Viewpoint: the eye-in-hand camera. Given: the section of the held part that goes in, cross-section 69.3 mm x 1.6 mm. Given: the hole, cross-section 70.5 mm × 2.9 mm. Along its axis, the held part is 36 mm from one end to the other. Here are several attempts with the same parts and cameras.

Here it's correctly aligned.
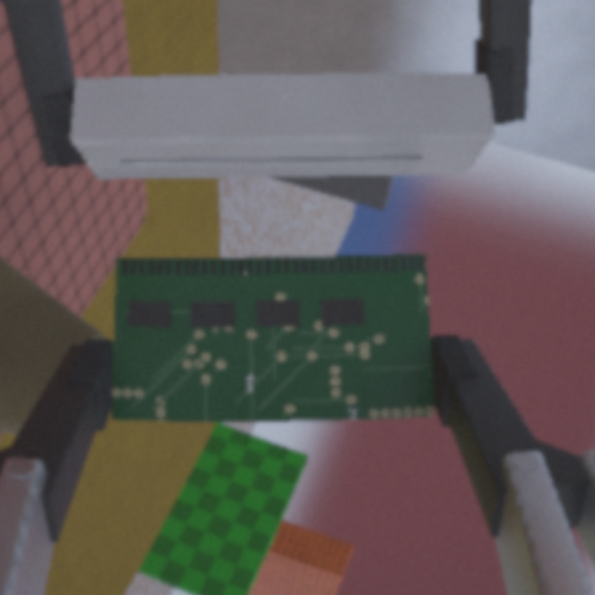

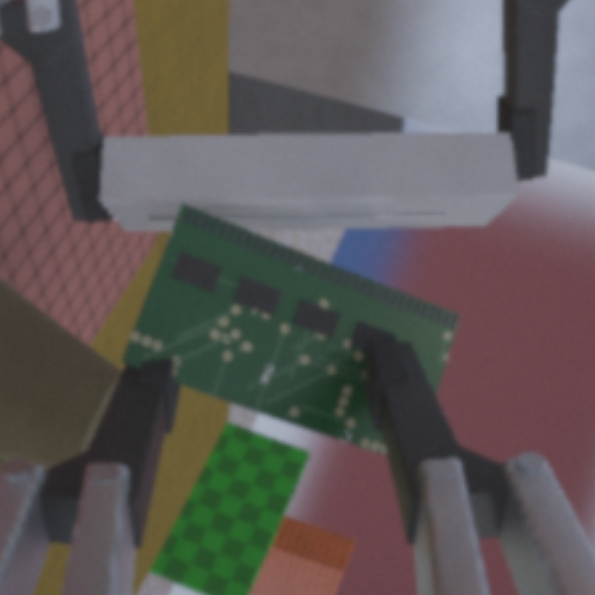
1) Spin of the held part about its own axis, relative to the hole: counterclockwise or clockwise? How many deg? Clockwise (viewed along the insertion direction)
16° clockwise
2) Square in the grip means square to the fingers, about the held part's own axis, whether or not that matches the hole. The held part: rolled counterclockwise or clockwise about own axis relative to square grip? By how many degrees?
16° clockwise
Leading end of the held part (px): (327, 262)
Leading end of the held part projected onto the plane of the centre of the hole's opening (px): (325, 208)
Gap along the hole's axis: 1.24 cm

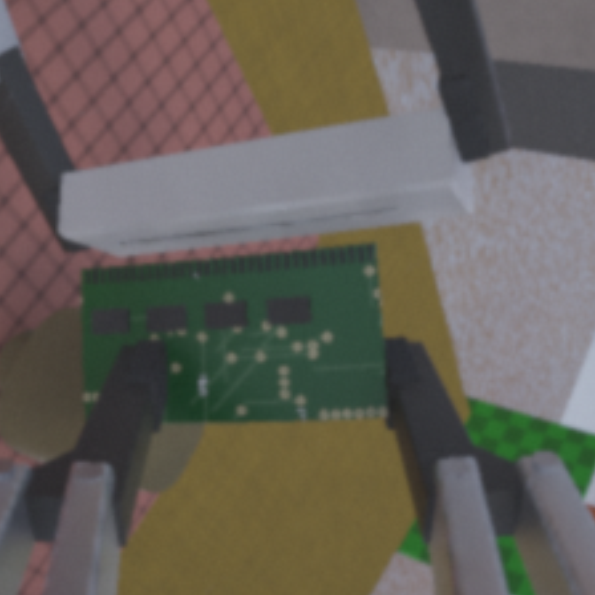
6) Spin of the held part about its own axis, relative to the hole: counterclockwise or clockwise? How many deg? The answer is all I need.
7° clockwise
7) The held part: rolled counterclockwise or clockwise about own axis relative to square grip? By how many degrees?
16° counterclockwise
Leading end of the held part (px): (219, 257)
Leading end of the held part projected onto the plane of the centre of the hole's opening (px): (219, 225)
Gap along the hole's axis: 0.73 cm

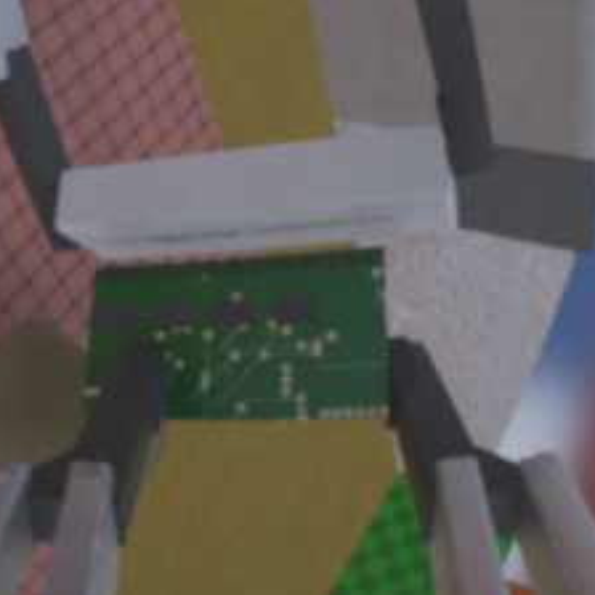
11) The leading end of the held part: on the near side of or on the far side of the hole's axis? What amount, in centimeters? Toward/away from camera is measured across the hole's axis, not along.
0.68 cm to the near side
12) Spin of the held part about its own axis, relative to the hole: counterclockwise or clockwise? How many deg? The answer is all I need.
1° clockwise
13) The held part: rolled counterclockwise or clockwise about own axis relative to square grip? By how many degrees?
17° counterclockwise
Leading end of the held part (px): (230, 258)
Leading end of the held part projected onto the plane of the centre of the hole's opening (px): (231, 223)
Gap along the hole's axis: 0.85 cm

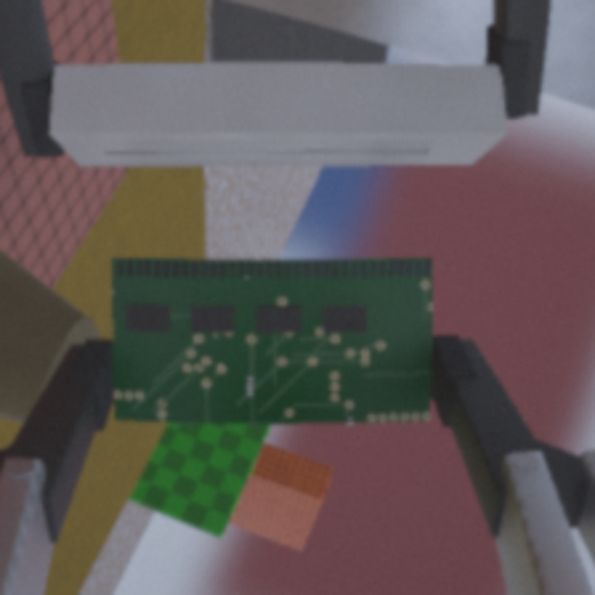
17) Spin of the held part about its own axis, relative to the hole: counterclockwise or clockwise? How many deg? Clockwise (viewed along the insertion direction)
1° counterclockwise
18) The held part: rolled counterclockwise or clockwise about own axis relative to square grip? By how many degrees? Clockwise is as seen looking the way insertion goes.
0°
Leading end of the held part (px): (272, 258)
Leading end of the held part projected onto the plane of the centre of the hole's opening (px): (271, 156)
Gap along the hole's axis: 2.25 cm

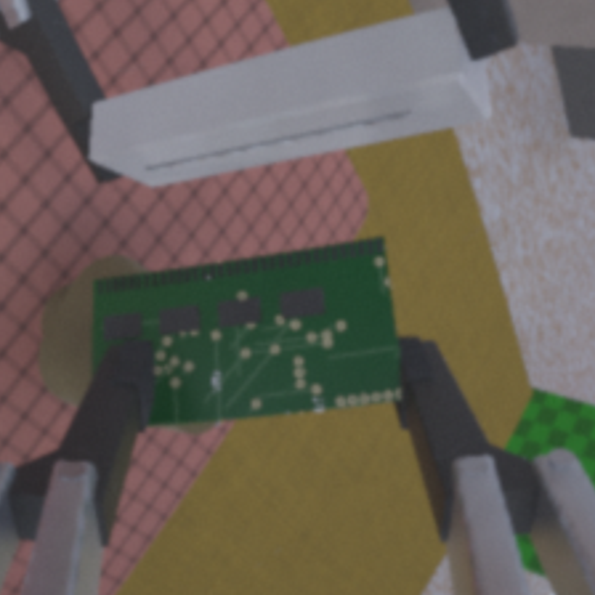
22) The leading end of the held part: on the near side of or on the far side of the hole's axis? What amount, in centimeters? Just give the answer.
0.45 cm to the far side
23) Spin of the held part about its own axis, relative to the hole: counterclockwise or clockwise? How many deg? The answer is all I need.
16° clockwise
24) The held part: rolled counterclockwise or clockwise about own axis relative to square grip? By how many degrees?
14° counterclockwise
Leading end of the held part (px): (232, 260)
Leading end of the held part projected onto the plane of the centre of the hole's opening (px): (232, 150)
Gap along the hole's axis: 2.65 cm

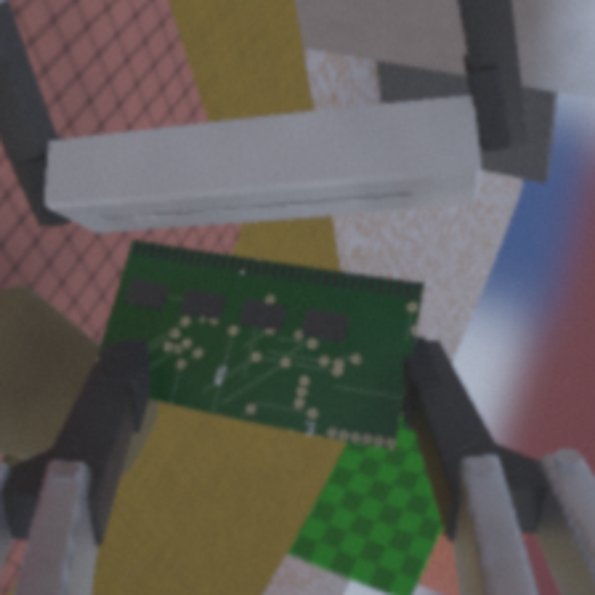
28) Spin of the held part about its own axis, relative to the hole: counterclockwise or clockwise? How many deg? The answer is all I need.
1° clockwise
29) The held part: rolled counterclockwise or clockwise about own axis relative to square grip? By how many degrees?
12° counterclockwise
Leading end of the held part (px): (271, 261)
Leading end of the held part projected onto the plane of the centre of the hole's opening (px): (270, 215)
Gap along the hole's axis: 1.06 cm

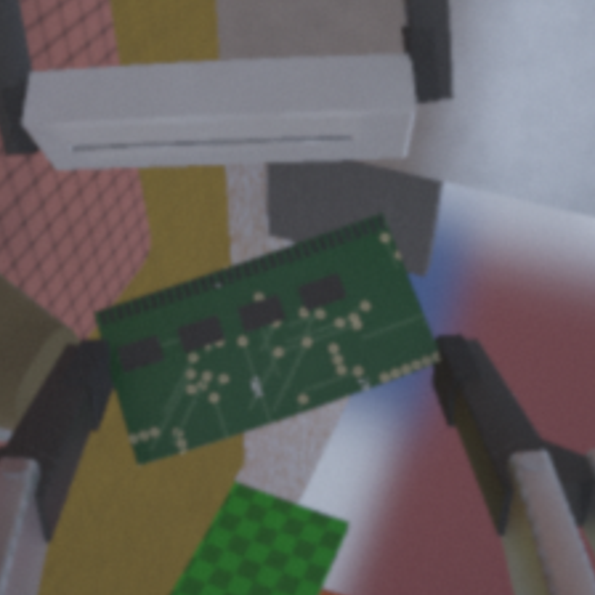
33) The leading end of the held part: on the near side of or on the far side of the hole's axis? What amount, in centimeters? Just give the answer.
0.41 cm to the near side
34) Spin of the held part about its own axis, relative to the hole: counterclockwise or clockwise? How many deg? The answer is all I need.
0°
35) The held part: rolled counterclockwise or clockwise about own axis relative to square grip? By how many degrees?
4° counterclockwise
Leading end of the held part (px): (238, 263)
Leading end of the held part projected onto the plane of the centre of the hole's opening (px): (239, 136)
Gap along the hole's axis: 3.20 cm
